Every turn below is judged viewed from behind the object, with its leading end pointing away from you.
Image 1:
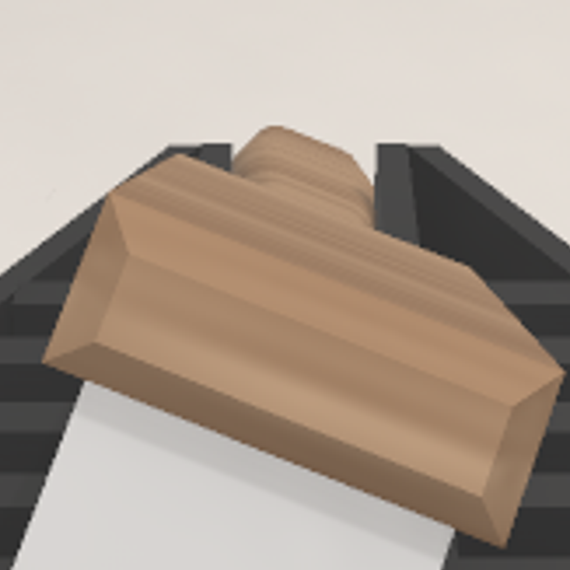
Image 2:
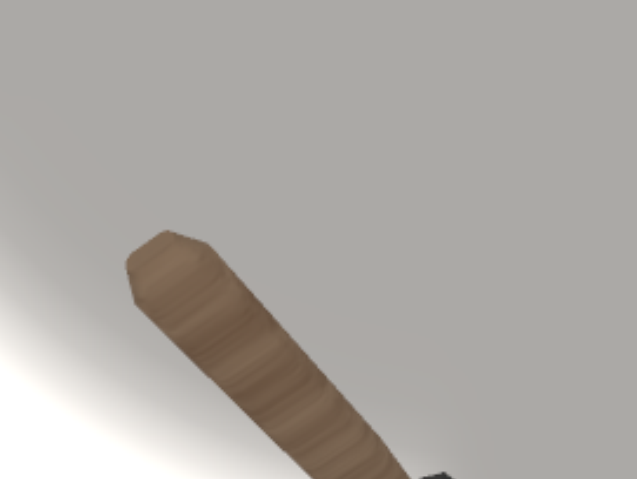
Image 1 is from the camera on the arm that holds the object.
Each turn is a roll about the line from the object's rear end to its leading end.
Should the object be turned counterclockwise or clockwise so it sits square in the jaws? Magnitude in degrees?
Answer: counterclockwise, 21°
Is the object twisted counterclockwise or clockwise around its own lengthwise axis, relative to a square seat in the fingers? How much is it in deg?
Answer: clockwise, 21°
